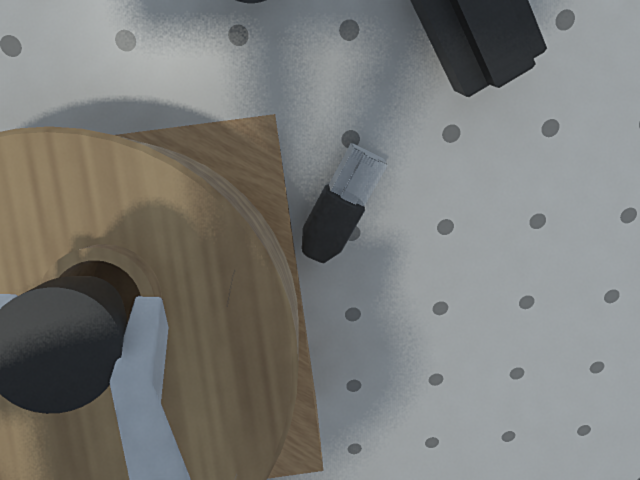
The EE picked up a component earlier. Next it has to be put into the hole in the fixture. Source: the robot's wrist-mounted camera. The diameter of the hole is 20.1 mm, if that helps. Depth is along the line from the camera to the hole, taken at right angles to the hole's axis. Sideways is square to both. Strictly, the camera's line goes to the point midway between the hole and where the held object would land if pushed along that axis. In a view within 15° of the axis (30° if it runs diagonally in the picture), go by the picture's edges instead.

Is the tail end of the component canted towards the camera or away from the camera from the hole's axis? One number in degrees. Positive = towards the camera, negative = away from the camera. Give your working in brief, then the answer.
Leading end at (85, 311)
20 mm back along its center line: (61, 341)
If it were straight, that would be at (37, 340)
The difference has a component of 17.6 px towards the camera
At about 5.94 px/mm, that's 17.6 / 5.94 = 3.0 mm
Its tail end leans asin(3.0 / 20) = 9° that way, so its leading end points away from the camera
=> 9
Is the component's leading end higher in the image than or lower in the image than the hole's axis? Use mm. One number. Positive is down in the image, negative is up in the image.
0.0
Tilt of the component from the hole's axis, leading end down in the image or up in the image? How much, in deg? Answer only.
6° up
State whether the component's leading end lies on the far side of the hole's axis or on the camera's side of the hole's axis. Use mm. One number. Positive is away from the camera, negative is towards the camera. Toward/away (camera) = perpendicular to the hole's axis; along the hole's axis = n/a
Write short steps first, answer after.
Leading end at (85, 311), hole at (96, 305)
Gap along the axis ≈ 8.8 mm
Pushed straight in, it lands at (101, 302)
Its miss has a component of 6.3 px towards the camera
Scale that way ≈ 4.52 px/mm
Offset = 6.3 / 4.52 = 1.4 mm
=> -1.4
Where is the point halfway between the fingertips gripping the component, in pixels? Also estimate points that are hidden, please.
(83, 312)
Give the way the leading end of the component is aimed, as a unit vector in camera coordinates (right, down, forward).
[-0.21, -0.11, 0.97]
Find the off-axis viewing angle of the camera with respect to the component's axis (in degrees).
18
